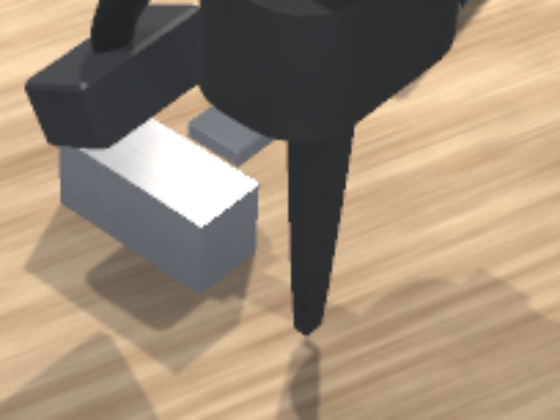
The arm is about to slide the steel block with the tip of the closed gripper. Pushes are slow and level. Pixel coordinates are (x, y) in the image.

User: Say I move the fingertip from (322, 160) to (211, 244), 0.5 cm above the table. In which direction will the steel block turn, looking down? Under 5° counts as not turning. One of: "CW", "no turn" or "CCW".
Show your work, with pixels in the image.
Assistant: In the image, it goes mostly left.
The center of mass is at (157, 193). Projected to the push's height, it's at (157, 217).
The push's line passes below the center of mass.
Pushing left, below the center of mass, turns it clockwise.
Answer: CW
